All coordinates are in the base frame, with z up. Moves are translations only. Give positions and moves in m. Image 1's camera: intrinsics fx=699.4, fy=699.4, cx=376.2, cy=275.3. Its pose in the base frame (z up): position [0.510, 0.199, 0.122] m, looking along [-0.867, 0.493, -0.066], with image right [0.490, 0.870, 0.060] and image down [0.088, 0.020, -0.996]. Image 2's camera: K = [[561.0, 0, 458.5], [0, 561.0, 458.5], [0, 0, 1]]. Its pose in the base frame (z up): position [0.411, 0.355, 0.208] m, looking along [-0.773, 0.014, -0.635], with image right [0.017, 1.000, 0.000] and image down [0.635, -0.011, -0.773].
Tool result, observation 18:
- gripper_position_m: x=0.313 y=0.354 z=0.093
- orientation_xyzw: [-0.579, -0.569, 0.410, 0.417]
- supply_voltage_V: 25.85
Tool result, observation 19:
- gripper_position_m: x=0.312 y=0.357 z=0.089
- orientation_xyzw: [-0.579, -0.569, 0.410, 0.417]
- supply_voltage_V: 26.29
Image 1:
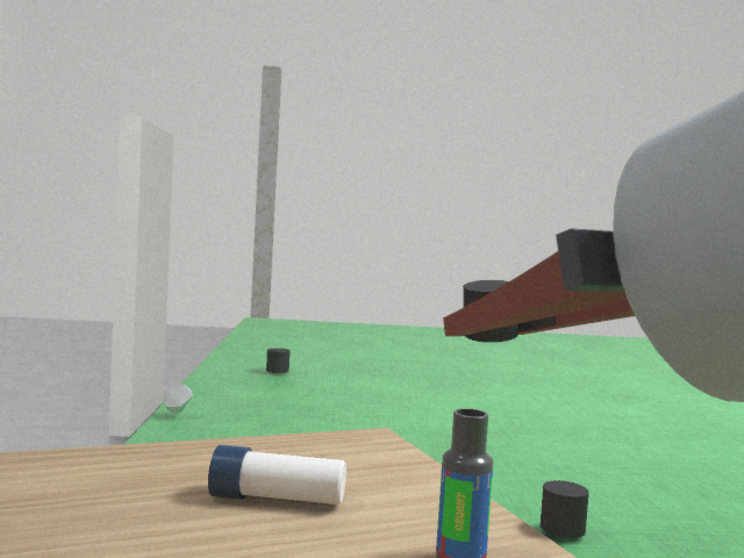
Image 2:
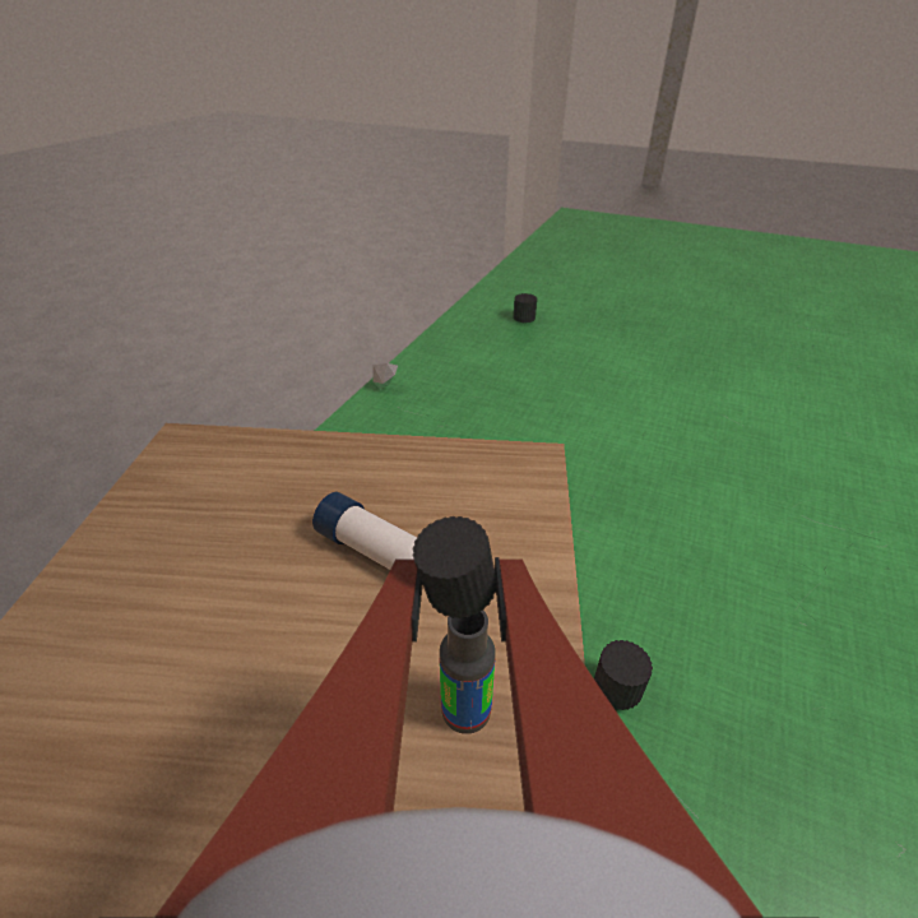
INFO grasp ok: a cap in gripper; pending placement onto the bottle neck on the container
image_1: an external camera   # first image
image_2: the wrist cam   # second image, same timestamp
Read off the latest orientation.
[-0.579, -0.569, 0.410, 0.417]
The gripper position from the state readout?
x=0.312 y=0.357 z=0.089
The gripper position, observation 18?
x=0.313 y=0.354 z=0.093
